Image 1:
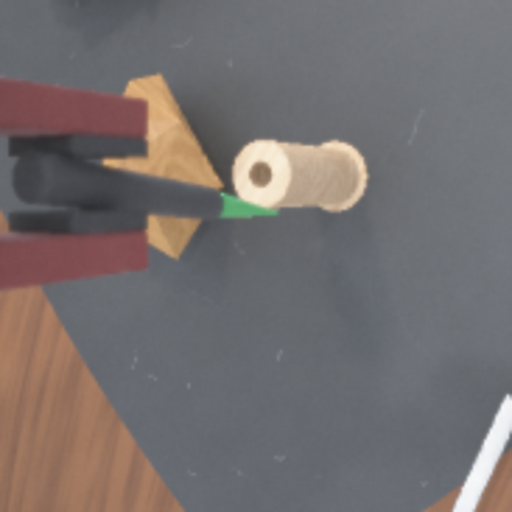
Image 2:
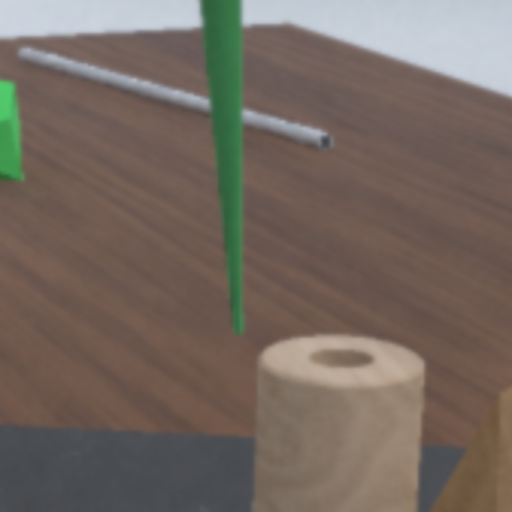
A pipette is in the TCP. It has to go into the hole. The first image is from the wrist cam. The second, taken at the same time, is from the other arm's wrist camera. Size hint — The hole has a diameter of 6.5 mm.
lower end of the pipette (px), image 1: (276, 212)
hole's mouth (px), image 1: (260, 174)
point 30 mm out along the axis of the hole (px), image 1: (198, 173)
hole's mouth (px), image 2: (341, 358)
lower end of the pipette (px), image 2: (238, 331)
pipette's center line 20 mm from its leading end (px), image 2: (228, 147)
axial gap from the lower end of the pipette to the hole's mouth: 1.9 mm
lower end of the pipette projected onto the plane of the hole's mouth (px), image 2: (237, 349)
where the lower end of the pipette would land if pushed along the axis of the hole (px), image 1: (279, 212)
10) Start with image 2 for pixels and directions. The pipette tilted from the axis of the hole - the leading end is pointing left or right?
right
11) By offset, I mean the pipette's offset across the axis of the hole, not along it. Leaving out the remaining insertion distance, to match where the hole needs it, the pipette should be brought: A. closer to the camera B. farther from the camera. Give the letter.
A
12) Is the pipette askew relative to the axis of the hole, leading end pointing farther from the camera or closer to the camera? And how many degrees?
11° farther
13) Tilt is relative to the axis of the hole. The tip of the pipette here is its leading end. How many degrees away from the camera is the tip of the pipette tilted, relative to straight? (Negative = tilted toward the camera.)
11°
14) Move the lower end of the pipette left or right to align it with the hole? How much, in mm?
10.3 mm right
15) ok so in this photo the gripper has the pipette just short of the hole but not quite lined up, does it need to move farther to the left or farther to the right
farther to the right
